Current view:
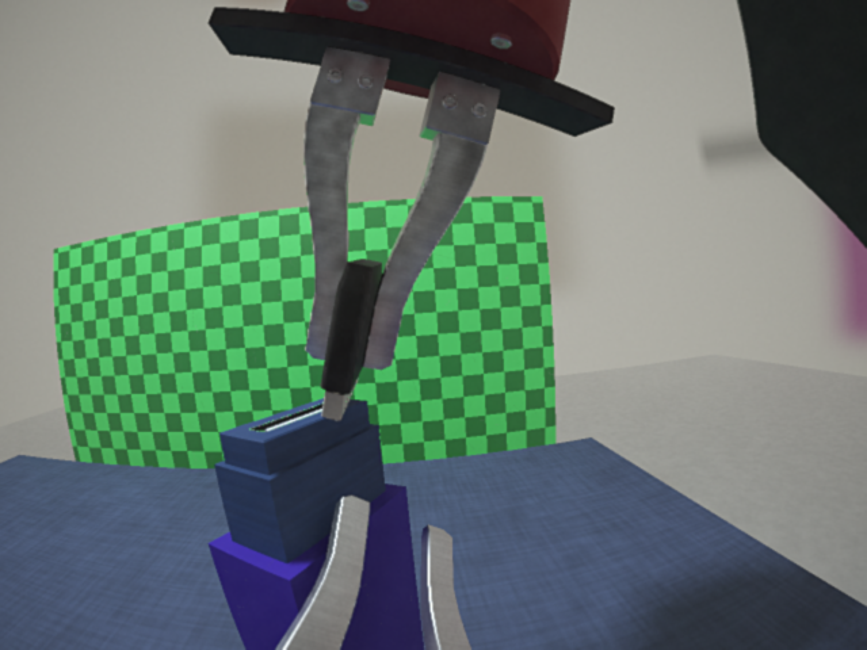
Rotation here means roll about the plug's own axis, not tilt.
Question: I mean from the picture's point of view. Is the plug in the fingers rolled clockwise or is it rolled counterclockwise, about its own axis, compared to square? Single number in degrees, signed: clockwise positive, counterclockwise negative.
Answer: +9
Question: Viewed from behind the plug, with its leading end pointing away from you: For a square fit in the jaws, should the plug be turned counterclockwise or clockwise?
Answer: Counterclockwise
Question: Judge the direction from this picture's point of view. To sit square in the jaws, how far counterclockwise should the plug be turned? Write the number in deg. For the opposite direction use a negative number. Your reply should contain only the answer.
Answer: +9
